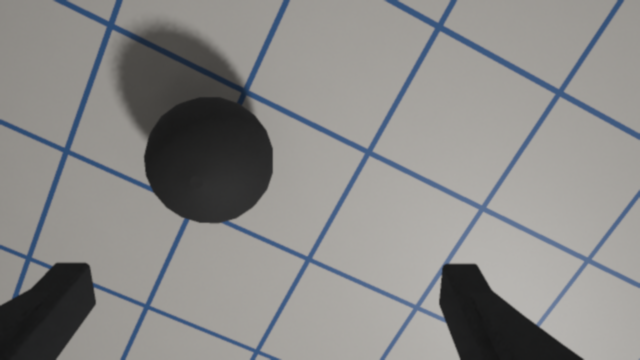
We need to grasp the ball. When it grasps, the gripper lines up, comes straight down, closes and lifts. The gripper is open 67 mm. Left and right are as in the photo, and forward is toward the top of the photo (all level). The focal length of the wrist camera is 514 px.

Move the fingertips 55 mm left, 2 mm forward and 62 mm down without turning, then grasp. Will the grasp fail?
Yes

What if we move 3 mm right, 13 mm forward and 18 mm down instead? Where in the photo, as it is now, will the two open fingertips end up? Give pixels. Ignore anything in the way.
[131, 186] and [438, 187]

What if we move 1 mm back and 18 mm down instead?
[127, 245] and [422, 246]

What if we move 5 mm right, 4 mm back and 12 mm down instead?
[142, 269] and [450, 270]
